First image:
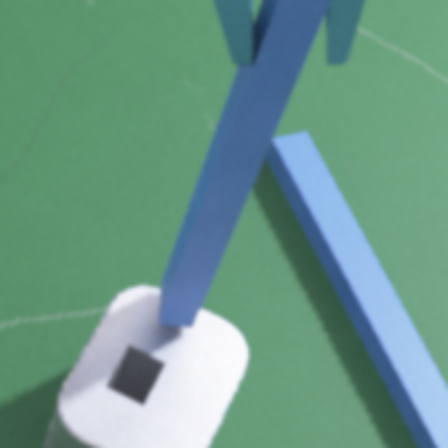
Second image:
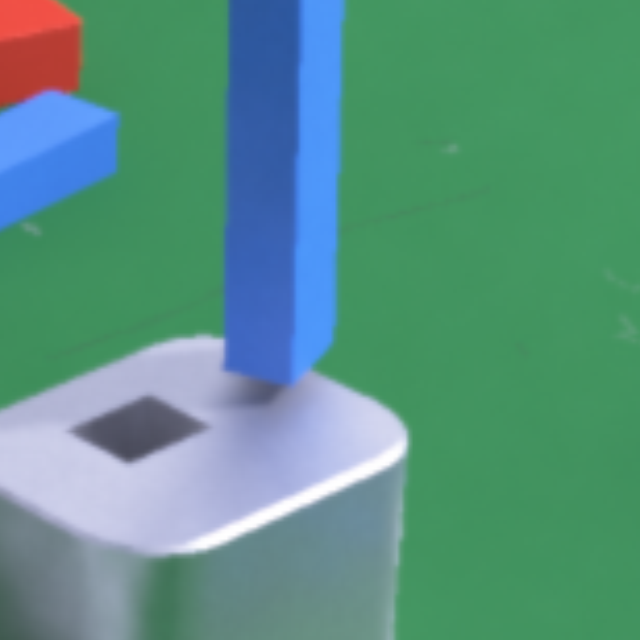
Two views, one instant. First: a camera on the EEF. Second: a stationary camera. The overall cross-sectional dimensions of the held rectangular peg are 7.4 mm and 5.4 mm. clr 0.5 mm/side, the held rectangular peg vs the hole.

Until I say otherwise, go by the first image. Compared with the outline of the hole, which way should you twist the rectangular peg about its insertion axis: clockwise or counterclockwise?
Twist it clockwise.
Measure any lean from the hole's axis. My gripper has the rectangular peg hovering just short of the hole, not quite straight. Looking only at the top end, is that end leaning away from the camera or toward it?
Toward the camera.
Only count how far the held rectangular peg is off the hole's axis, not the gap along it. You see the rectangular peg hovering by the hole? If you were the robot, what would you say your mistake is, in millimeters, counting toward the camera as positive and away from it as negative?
-13.5 mm
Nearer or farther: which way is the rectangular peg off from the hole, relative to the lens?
Farther
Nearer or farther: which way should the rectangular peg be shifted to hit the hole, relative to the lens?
Nearer
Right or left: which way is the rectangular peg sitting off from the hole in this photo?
right
